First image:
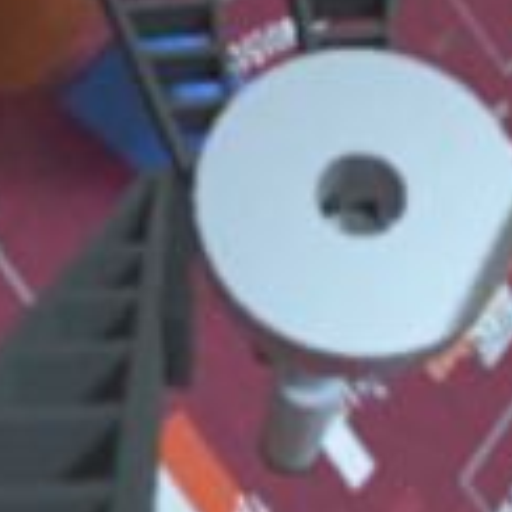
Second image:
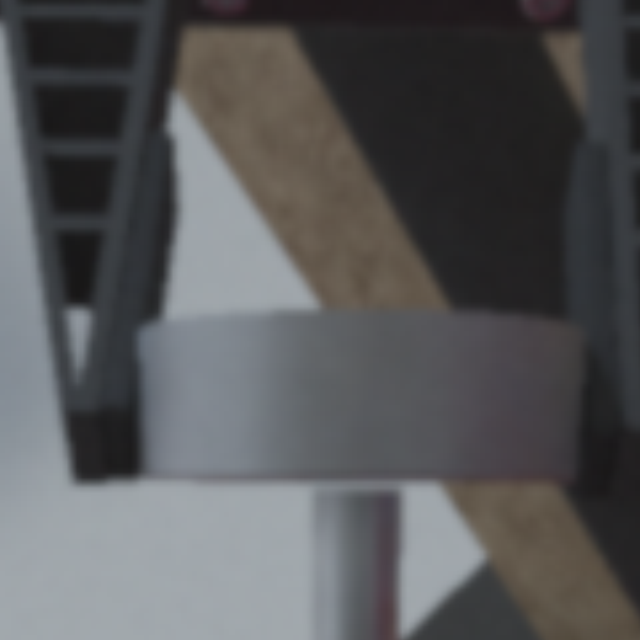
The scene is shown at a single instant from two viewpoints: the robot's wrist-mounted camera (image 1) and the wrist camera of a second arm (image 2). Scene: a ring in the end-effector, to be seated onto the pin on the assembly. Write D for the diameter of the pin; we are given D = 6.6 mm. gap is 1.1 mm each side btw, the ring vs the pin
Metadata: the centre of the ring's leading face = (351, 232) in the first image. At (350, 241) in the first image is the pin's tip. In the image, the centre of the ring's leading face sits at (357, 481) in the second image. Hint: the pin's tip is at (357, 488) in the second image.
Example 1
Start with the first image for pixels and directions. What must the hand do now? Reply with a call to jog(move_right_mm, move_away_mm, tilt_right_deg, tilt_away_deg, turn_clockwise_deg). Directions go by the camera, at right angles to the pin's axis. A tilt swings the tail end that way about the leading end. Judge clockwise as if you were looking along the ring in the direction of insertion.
jog(0.3, -0.8, 0, 0, 0)
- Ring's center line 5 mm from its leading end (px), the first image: (356, 213)
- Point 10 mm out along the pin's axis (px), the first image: (362, 204)
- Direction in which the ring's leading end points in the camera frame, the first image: [-0.07, 0.39, 0.92]
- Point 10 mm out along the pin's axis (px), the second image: (360, 341)
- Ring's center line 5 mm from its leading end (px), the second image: (359, 408)
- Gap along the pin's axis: 0.5 mm
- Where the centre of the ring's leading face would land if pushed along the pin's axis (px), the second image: (357, 488)
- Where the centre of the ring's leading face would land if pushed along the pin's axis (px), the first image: (350, 233)
